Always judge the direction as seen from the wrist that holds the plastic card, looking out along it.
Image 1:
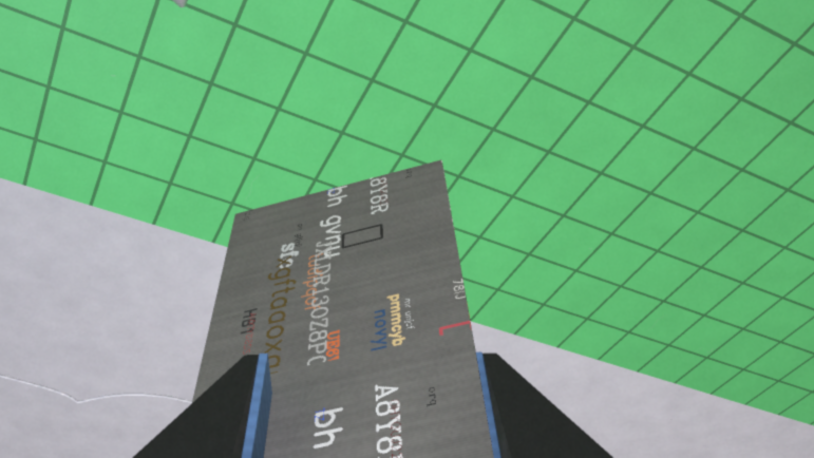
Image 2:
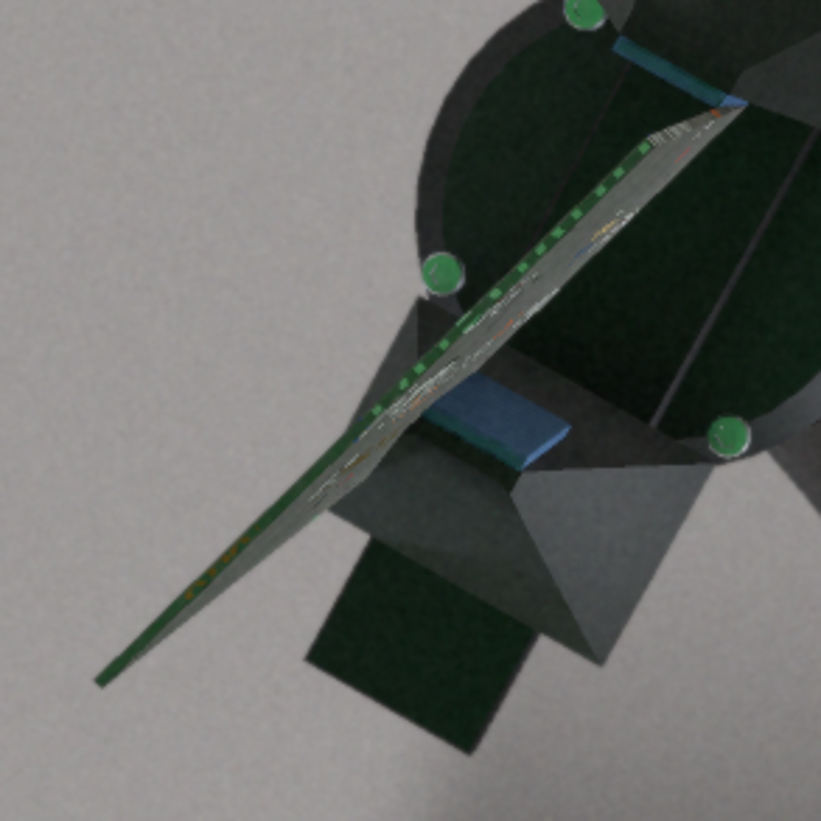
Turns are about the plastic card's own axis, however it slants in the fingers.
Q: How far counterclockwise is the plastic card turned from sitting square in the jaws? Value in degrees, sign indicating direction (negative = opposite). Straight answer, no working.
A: +16.8
